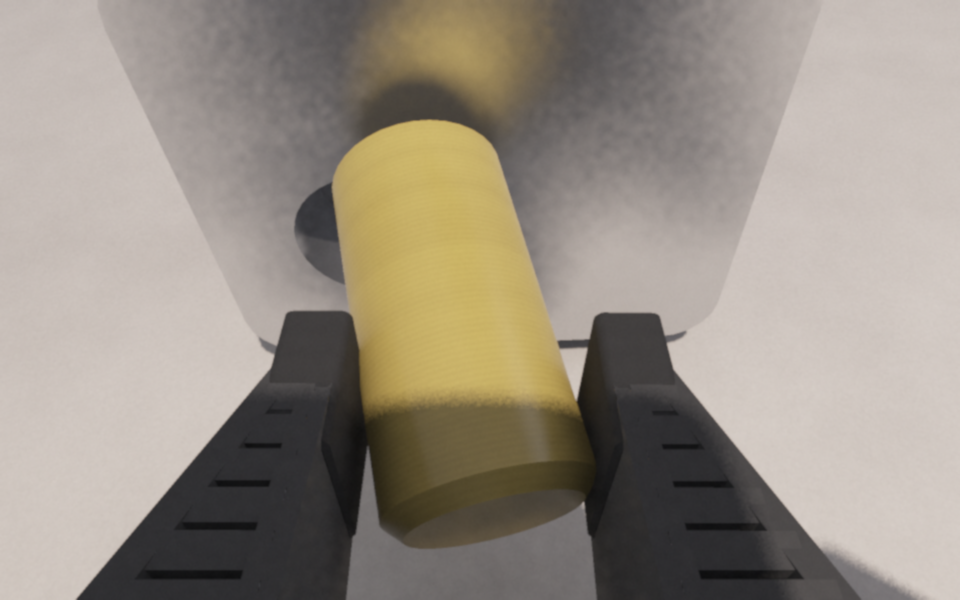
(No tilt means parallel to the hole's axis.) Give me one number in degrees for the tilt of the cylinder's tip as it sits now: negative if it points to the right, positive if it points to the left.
+14°
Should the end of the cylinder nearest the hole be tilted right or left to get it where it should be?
right
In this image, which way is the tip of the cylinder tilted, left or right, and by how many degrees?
Left, 14 degrees
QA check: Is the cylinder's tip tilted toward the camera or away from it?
The tip is tilted 9° toward the camera.
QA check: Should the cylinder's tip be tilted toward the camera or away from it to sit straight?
The tip should be tilted 9° away from the camera.
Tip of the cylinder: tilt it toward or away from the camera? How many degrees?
Away, 9°
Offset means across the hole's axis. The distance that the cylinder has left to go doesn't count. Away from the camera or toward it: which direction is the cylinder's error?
Toward the camera.
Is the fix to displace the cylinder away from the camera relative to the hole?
Yes
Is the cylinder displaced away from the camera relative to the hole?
No
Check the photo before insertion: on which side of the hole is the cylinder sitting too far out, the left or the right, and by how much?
The right, 4.9 mm
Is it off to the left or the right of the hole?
right
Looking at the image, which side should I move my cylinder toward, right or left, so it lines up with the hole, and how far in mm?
Left, 4.9 mm
